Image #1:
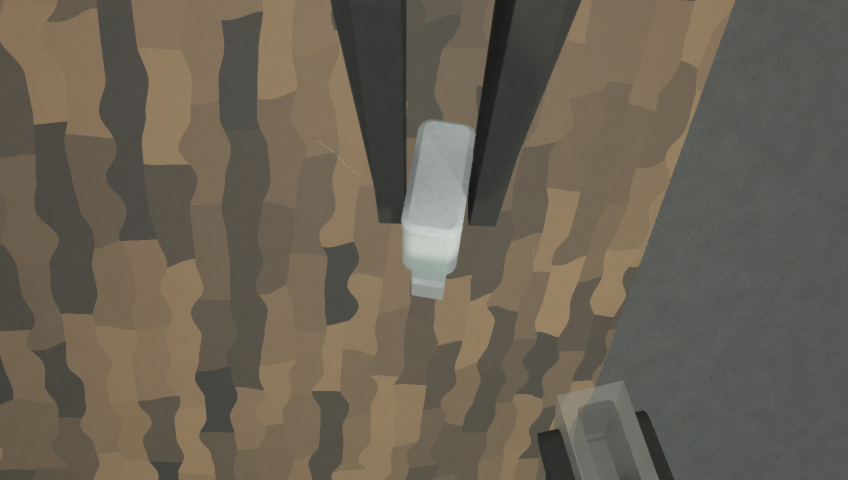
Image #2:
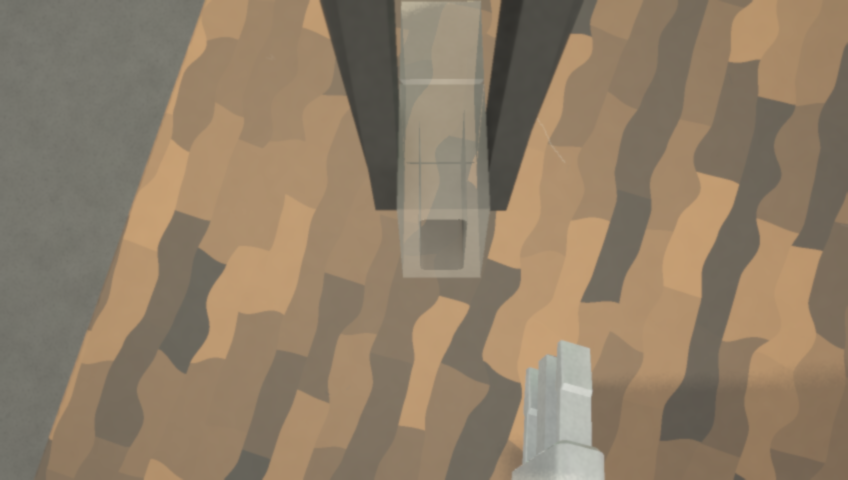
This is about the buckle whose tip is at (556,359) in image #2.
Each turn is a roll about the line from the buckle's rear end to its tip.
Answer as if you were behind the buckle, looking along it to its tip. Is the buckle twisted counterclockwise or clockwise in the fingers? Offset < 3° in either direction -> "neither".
Clockwise
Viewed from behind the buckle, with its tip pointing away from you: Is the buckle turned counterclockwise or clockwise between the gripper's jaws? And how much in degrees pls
8° clockwise
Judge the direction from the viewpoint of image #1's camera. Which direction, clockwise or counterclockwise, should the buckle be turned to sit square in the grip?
Counterclockwise
